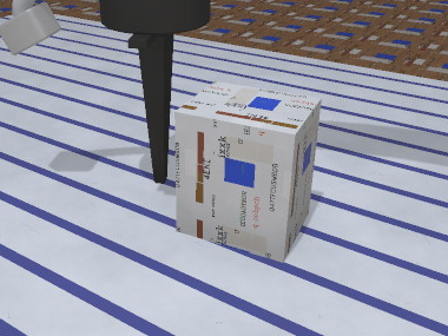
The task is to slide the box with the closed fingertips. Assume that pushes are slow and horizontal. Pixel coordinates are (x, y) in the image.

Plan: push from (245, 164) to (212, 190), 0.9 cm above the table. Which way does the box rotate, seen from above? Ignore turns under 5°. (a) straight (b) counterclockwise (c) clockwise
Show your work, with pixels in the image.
In the image, it goes mostly left.
The center of mass is at (247, 166). Projected to the push's height, it's at (244, 212).
The push's line passes above the center of mass.
Pushing left, above the center of mass, turns it counterclockwise.
Answer: b
